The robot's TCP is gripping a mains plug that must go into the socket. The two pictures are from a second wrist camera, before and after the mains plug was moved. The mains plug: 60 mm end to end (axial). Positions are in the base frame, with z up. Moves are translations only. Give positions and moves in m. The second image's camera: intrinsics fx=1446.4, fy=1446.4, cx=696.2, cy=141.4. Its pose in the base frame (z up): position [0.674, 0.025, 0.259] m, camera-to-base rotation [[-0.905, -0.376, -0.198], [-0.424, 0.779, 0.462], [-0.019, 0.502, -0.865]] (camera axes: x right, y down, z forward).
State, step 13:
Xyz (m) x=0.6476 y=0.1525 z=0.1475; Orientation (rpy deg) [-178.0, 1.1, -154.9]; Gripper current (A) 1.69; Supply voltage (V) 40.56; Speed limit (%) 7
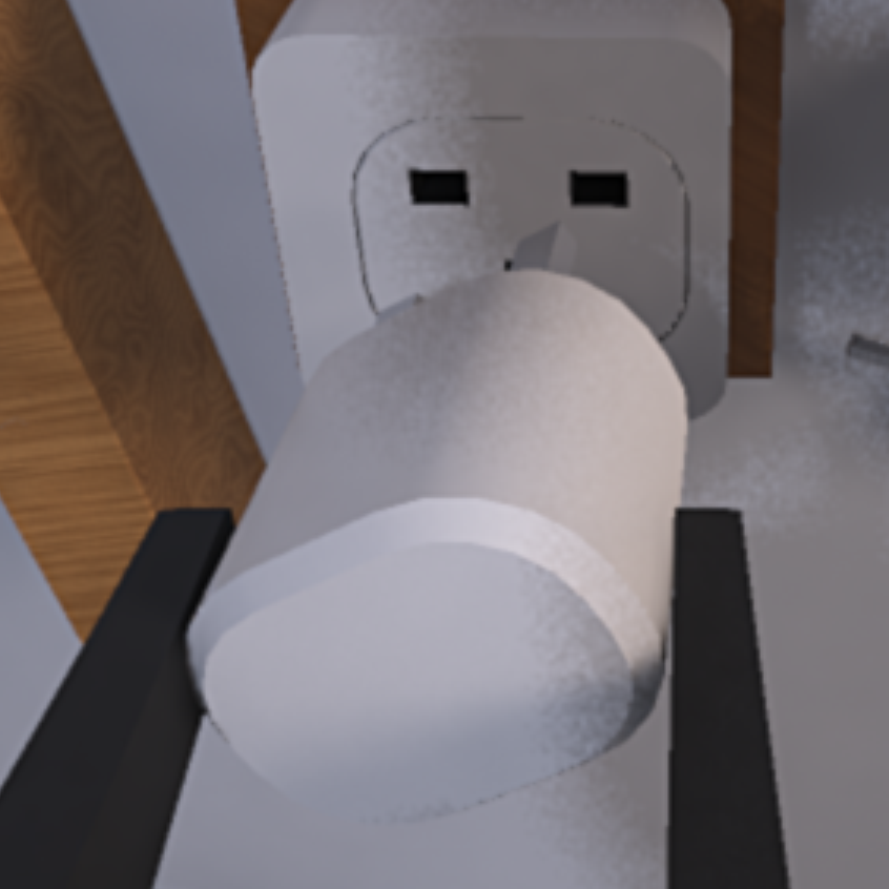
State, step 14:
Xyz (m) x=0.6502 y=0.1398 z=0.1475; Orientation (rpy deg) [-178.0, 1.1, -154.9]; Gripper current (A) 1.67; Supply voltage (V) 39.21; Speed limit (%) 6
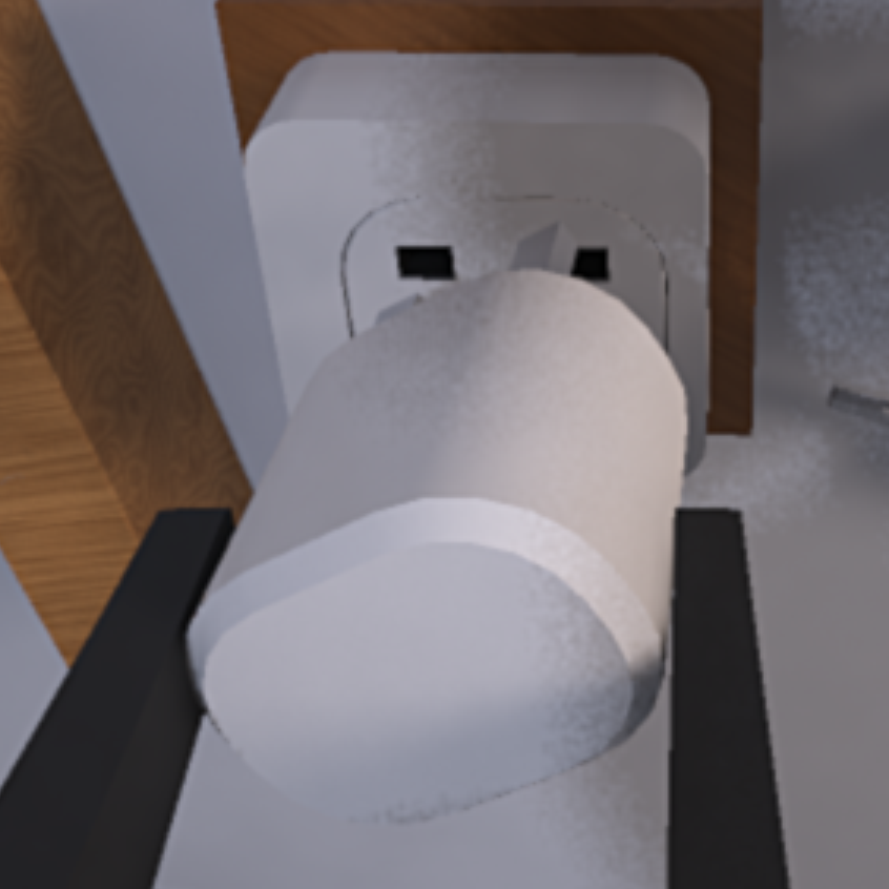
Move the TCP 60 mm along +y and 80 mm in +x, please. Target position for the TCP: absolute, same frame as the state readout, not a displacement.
x=0.7302 y=0.1998 z=0.1475
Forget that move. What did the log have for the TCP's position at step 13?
x=0.6476 y=0.1525 z=0.1475
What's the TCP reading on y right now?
0.1398 m
